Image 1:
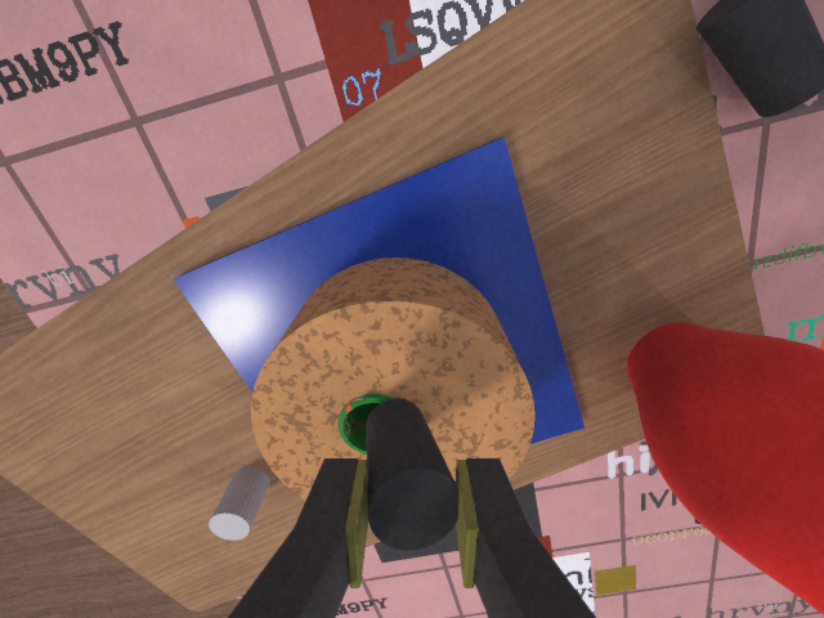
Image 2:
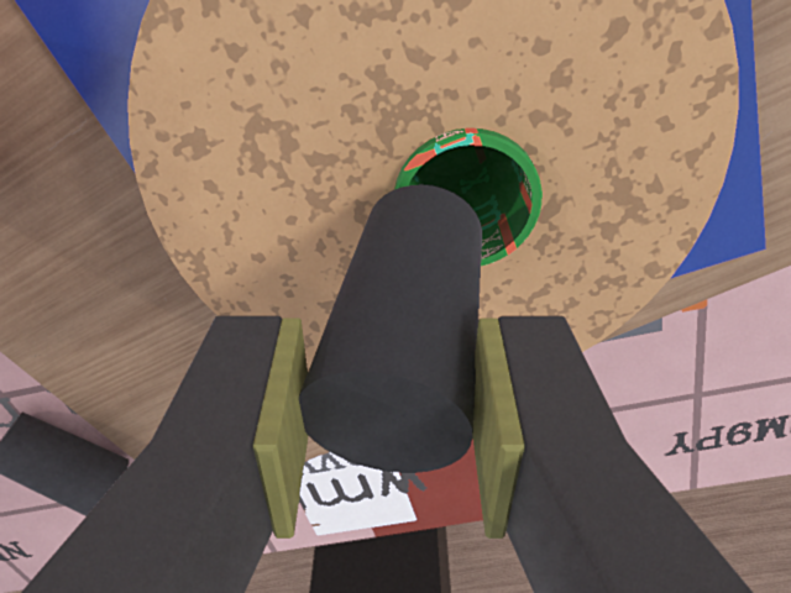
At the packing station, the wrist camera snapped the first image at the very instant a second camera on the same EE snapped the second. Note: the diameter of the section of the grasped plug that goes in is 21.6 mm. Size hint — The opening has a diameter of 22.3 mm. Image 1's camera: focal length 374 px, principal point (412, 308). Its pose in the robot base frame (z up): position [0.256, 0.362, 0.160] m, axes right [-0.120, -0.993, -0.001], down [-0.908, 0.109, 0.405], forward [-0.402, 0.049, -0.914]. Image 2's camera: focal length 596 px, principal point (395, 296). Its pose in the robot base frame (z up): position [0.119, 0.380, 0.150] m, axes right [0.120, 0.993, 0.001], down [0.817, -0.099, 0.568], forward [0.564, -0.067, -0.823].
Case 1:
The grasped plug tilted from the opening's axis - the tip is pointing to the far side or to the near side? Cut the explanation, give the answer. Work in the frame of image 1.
far side
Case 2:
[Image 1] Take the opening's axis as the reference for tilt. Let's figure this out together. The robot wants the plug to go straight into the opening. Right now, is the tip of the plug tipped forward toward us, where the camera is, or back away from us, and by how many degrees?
Back away from us, 12 degrees.
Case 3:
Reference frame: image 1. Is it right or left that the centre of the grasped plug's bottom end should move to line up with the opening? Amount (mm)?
7 mm left
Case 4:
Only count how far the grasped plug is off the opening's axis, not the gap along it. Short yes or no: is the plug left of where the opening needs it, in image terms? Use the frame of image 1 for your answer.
No
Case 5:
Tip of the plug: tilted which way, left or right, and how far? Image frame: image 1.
8° to the left
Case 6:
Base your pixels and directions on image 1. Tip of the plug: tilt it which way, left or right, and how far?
8° to the right
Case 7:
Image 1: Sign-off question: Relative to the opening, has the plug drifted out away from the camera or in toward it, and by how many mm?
In toward the camera, 5 mm
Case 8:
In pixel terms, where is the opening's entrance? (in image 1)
(374, 428)
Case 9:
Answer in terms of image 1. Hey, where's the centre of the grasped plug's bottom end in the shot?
(395, 425)
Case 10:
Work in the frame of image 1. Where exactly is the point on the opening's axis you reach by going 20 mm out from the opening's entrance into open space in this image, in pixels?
(368, 474)
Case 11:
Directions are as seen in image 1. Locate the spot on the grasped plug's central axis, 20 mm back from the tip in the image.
(404, 461)
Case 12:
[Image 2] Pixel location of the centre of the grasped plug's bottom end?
(424, 233)
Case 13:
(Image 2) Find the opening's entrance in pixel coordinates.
(467, 206)
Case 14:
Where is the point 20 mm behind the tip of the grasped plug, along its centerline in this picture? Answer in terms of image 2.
(406, 317)
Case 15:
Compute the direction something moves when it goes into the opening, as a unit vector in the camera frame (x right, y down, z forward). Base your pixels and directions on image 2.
[0.00, -0.57, 0.82]
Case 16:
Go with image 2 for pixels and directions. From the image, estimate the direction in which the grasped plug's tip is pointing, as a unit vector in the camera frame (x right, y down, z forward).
[0.17, -0.70, 0.69]
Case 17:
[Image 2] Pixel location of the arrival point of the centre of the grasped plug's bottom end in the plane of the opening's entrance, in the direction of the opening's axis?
(423, 225)
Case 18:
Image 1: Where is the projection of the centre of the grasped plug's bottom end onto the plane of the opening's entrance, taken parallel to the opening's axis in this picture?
(395, 420)
